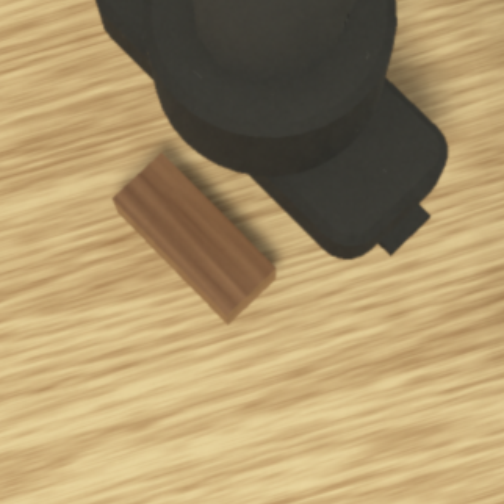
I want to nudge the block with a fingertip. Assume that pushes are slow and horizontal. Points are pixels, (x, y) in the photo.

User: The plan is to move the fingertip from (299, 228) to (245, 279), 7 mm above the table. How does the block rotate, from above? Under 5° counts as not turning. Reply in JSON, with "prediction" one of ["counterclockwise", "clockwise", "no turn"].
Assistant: {"prediction": "clockwise"}
